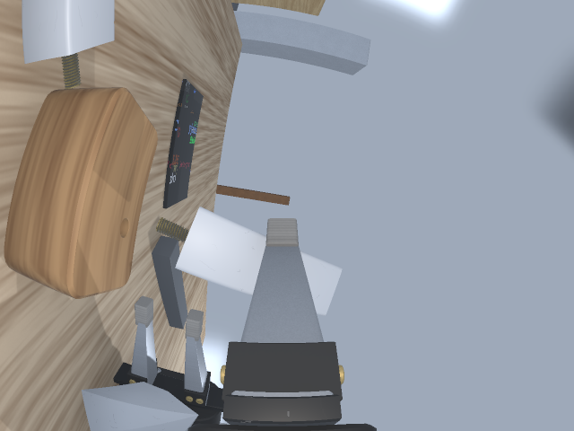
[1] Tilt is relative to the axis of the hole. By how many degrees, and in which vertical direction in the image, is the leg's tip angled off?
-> 13° up

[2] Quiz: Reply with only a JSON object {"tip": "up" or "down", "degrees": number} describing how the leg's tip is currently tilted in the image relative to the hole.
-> {"tip": "up", "degrees": 13}

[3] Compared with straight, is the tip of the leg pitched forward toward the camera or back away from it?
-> The tip is pitched forward toward the camera.

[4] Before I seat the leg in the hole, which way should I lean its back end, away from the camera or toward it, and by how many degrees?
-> Toward the camera, by 11 degrees.

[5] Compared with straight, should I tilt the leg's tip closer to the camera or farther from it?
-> Farther from the camera.

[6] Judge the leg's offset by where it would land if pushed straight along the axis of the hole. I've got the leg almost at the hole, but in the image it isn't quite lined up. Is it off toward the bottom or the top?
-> top

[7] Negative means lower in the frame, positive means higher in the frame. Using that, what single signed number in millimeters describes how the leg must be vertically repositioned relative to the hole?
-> -5 mm

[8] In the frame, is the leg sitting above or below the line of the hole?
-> Above

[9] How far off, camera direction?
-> 11 mm too far from the camera.
